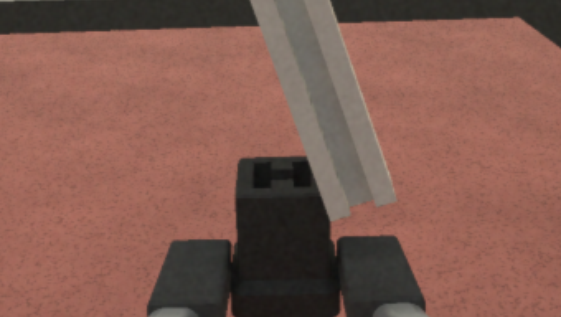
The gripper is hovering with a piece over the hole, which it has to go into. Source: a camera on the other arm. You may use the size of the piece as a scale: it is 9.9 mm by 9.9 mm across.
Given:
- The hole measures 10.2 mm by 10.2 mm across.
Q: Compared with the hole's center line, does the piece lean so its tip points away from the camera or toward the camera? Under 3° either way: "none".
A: Toward
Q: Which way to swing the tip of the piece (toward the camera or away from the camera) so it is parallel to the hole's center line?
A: Away
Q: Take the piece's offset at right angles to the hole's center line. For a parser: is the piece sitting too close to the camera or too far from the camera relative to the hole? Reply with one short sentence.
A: It is too close to the camera.
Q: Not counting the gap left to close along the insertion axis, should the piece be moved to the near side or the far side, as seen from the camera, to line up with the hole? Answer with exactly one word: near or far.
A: far
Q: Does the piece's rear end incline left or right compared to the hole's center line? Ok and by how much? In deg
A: Left, 18.4°
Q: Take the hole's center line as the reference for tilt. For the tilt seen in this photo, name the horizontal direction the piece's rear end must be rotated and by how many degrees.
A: Right, 18.4°
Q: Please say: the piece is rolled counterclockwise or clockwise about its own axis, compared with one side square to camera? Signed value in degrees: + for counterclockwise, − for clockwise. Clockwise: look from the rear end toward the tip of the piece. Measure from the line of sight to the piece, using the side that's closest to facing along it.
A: -4.1
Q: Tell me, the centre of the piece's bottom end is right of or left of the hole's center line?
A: Right
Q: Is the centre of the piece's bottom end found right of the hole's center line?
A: Yes
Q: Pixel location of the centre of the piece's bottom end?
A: (361, 199)
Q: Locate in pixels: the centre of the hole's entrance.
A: (282, 174)
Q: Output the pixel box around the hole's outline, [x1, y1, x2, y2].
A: [251, 161, 313, 188]
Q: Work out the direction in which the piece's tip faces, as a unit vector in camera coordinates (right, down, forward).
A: [0.34, 0.92, 0.18]
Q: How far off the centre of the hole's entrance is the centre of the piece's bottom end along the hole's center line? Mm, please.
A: 2.8 mm
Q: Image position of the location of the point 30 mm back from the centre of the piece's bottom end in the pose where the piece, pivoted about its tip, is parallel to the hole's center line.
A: (363, 1)
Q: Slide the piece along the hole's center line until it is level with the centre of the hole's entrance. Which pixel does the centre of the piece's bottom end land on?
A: (361, 216)
